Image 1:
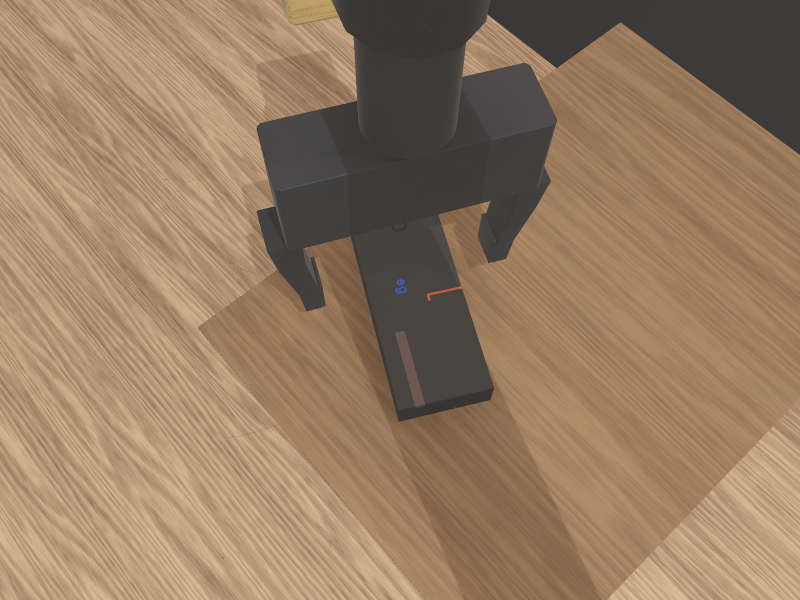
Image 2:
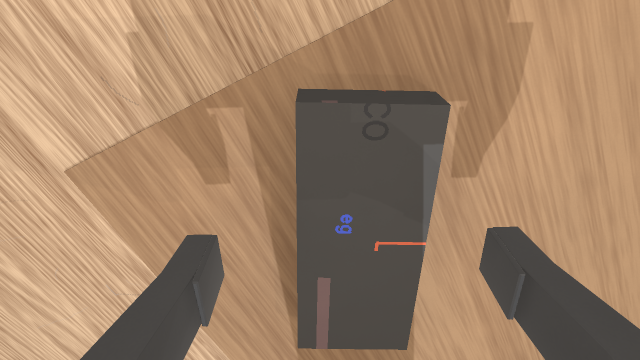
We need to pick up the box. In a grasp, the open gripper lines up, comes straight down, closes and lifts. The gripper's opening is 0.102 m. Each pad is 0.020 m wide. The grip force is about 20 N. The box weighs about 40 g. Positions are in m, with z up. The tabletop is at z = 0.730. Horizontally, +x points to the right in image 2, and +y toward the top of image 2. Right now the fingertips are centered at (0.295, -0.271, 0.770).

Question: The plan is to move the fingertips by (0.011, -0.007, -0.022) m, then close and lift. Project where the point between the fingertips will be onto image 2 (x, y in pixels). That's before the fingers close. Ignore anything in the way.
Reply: (371, 233)

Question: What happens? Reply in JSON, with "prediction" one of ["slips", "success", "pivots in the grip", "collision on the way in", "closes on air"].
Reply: {"prediction": "success"}

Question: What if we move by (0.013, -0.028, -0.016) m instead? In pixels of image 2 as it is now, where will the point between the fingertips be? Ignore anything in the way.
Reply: (375, 278)

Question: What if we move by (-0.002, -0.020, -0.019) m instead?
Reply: (342, 260)
